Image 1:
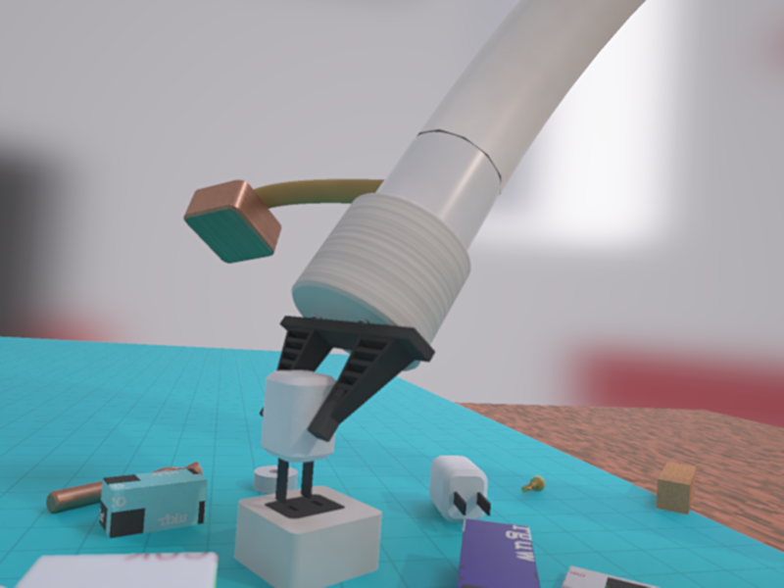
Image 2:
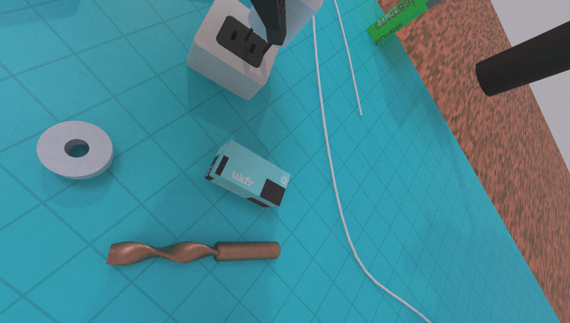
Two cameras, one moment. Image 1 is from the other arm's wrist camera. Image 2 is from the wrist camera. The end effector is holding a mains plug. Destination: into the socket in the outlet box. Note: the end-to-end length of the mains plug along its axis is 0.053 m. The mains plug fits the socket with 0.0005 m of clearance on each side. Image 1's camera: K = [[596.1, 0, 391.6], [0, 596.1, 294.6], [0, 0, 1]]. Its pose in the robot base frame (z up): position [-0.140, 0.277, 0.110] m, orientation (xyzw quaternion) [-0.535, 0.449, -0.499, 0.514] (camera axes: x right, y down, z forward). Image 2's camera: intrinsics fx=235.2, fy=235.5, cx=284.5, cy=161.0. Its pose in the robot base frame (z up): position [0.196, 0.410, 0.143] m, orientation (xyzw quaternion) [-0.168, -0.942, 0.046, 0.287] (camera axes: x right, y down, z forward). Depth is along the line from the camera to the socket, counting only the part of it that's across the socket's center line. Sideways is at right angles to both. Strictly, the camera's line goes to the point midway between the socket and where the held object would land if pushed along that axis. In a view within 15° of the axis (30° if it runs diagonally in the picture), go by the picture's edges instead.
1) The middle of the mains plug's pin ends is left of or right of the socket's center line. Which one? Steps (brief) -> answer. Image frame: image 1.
Tip at [293, 499], socket at [305, 505]
Gap along the axis ≈ 3.9 mm
Pushed straight in, it lands at [292, 508]
Its miss has a component of 12.0 px left
Scale that way ≈ 2.37 px/mm
Offset = 12.0 / 2.37 = 5.1 mm
Final answer: left
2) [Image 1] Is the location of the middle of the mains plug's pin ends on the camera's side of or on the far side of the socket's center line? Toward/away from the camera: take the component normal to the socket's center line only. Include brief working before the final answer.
Image 1: tip at [293, 499], socket at [305, 505]
Image 2: tip at [255, 44], socket at [243, 42]
Let g be the gap along the axis, d the offset away from image 1's camera, and s the offset to the right in image 1
s ≈ -5.1 mm
In image 1 it looks 2.4 mm out along the axis: 0.95 g + 0.31 d = 2.4
In image 2 it looks 3.4 mm out along the axis: 0.68 g - 0.63 d + 0.36 s = 3.4
Solving: g = 3.9 mm, d = -4.1 mm
Final answer: camera's side
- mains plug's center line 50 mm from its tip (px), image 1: [302, 380]
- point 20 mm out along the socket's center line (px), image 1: [308, 459]
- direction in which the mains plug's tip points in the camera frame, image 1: [-0.07, 1.00, -0.03]
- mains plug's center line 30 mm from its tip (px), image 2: [280, 9]
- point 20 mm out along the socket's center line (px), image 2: [257, 19]
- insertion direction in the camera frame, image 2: [-0.53, 0.18, 0.83]
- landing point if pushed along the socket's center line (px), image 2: [253, 48]
